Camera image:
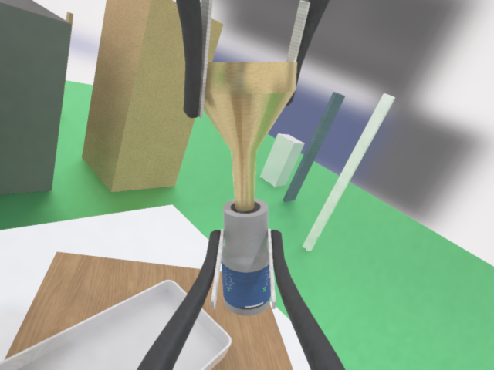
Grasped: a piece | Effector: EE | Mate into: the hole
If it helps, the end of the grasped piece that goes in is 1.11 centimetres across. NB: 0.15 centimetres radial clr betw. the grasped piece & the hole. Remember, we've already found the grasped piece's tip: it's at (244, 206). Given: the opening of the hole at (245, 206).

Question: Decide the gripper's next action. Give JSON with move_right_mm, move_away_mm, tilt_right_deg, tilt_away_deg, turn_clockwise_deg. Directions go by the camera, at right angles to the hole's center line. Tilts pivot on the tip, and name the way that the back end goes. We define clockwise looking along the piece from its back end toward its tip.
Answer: {"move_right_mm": 0.4, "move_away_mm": 0.4, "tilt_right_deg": 0, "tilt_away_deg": 0, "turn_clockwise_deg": 0}

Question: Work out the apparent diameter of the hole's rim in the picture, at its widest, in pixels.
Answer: 30 px

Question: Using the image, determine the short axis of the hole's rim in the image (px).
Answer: 13 px

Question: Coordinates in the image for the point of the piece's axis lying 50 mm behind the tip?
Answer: (243, 94)

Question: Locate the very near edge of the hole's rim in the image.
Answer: (245, 213)

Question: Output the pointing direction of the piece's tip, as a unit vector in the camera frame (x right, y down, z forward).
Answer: [0.01, 0.93, 0.37]

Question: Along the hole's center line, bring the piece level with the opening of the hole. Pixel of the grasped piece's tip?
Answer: (244, 207)

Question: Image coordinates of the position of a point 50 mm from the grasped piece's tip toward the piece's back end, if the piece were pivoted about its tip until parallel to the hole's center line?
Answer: (242, 94)

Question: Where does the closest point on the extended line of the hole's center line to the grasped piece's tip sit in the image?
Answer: (245, 206)
